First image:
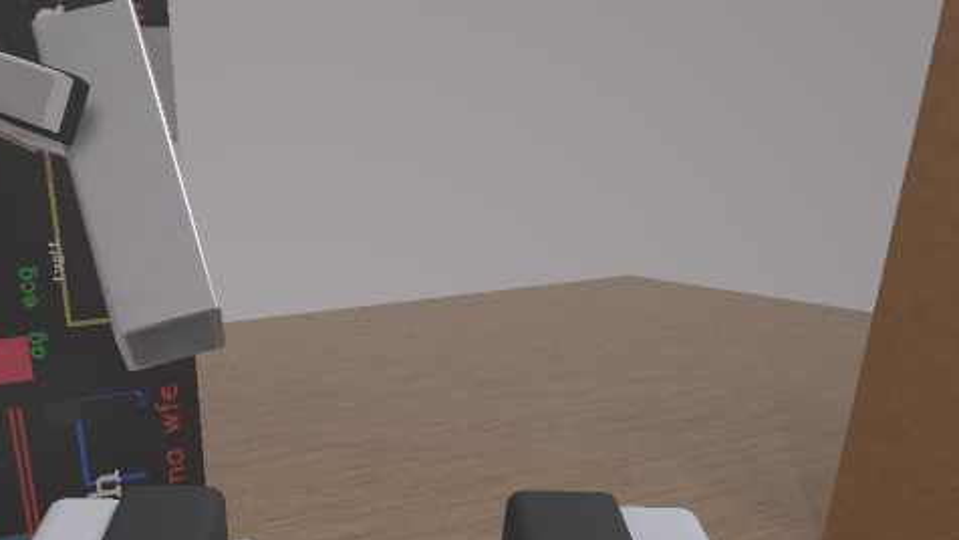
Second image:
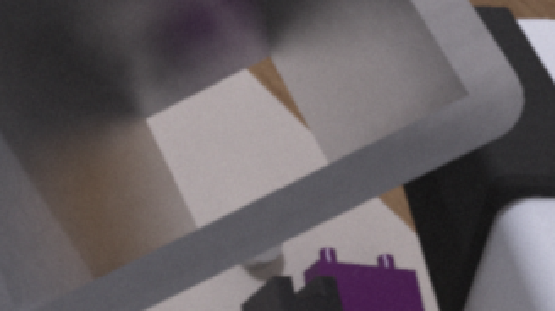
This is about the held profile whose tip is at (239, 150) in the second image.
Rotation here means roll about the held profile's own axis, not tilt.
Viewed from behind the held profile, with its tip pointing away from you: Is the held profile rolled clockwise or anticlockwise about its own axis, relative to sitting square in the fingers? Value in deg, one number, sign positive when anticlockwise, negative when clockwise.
27.6

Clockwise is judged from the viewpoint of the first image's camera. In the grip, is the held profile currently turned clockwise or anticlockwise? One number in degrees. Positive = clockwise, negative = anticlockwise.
27.6
